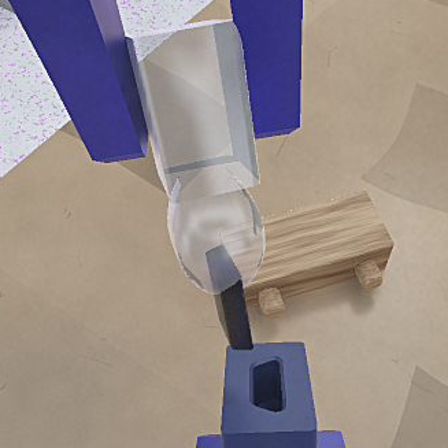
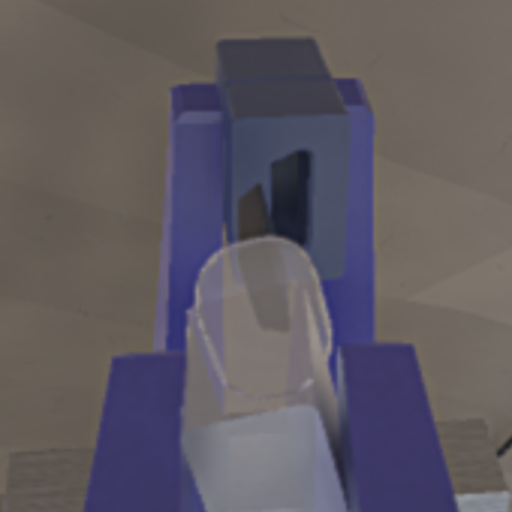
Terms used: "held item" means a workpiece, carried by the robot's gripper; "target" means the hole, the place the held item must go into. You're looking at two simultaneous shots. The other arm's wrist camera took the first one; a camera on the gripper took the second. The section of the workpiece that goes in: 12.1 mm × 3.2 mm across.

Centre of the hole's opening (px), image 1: (267, 382)
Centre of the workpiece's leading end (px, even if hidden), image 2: (260, 228)
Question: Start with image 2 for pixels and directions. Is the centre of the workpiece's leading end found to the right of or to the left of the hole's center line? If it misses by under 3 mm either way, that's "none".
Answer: Left
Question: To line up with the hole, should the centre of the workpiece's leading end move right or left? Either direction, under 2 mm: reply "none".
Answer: Right
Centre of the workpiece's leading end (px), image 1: (234, 332)
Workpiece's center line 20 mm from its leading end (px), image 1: (211, 211)
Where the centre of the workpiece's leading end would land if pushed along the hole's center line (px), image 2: (252, 191)
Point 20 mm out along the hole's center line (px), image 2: (316, 292)
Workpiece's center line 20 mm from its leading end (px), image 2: (264, 333)
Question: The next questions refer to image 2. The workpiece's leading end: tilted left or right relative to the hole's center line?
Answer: Right
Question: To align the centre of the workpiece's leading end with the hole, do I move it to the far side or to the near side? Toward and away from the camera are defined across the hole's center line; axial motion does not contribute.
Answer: Far side
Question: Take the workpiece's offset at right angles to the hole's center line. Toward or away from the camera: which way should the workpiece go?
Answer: Away from the camera
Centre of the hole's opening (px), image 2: (290, 202)
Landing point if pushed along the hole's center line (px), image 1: (238, 376)
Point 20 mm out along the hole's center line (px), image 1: (262, 272)
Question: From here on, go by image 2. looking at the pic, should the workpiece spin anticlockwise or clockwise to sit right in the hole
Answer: clockwise
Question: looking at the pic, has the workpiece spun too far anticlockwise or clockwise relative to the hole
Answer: anticlockwise
